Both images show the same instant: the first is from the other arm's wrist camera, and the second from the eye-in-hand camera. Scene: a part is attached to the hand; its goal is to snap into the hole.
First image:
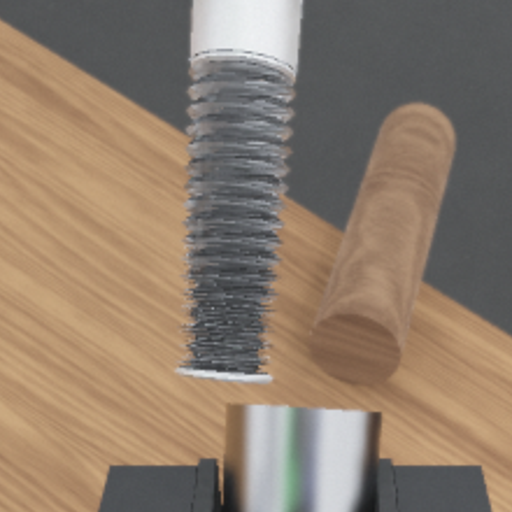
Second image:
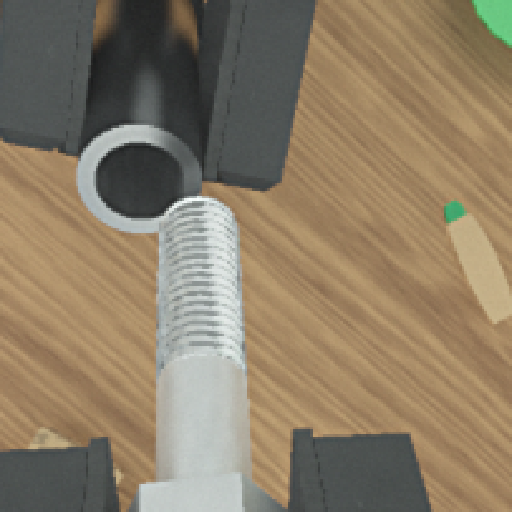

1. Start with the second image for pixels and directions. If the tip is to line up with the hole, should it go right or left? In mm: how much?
8.6 mm left
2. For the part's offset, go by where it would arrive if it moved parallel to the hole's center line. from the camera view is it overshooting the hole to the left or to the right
to the right
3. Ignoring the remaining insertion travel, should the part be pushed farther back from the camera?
No.
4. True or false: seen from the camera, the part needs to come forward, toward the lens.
True
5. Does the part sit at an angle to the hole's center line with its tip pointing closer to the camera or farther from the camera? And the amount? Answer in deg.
4.2 deg farther
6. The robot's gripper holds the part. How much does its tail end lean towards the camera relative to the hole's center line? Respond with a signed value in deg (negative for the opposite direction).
4.2
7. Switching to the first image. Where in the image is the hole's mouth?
x=304, y=407
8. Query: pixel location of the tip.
x=224, y=379
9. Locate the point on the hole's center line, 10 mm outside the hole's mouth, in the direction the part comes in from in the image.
x=310, y=318
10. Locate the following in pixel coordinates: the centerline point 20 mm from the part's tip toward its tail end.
x=235, y=199
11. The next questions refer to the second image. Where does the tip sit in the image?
x=198, y=229
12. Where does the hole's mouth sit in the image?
x=139, y=182
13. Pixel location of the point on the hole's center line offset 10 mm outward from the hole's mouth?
x=138, y=229
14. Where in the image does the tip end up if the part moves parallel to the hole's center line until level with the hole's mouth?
x=198, y=216
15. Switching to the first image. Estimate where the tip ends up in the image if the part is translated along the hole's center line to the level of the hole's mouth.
x=223, y=402
